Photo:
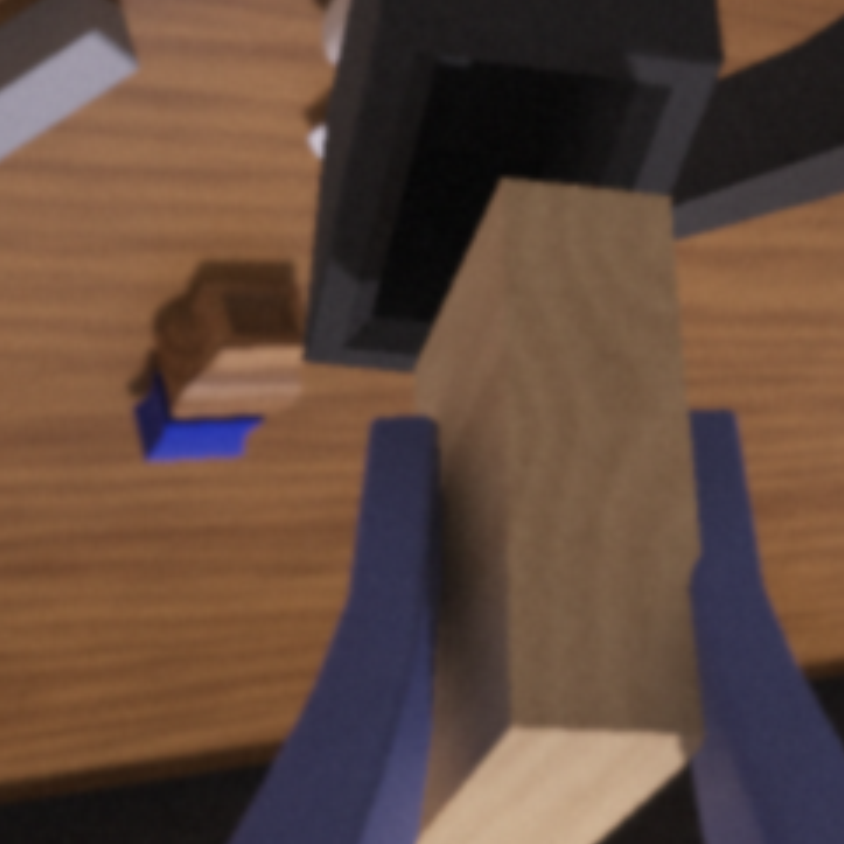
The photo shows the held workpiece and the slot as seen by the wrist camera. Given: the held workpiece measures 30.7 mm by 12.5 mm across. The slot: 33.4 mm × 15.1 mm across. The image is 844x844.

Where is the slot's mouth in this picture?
(495, 226)
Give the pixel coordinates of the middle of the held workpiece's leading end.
(533, 286)
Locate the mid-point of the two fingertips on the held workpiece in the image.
(554, 468)
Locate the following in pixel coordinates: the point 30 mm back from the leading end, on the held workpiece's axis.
(545, 699)
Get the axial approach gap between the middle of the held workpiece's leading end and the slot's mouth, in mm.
4.2 mm
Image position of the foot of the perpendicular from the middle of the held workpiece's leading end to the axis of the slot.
(495, 271)
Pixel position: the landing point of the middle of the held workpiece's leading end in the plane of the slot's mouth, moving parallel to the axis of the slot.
(533, 242)
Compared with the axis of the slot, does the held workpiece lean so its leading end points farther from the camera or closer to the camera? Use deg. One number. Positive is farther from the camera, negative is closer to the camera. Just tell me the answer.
-8
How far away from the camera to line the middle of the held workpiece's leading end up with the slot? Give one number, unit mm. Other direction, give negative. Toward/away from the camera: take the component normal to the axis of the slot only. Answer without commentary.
-2.0
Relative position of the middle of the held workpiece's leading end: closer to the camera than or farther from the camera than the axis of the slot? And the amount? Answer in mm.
farther, 2.0 mm
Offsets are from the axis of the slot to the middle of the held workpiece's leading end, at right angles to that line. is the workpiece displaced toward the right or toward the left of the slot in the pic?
toward the right
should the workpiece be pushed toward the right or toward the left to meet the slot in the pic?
toward the left
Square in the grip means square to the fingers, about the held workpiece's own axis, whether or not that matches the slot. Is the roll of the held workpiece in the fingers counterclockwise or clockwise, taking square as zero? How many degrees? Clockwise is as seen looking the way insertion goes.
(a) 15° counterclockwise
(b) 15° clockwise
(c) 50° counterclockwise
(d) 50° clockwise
b
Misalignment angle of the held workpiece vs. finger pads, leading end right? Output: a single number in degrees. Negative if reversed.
-1
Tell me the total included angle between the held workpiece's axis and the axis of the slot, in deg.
8°
